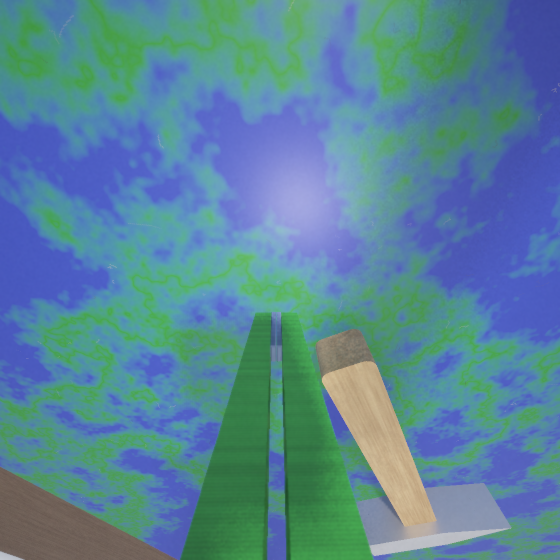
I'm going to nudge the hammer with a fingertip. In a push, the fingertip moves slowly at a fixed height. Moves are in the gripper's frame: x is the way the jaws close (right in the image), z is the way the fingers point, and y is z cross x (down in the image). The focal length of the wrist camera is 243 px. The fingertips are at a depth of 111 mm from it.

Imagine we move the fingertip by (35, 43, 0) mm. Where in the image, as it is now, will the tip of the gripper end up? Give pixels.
(340, 381)

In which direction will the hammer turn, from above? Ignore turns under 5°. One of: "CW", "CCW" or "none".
none

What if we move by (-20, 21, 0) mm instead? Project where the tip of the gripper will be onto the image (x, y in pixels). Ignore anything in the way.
(236, 352)

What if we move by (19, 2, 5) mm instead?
(316, 316)
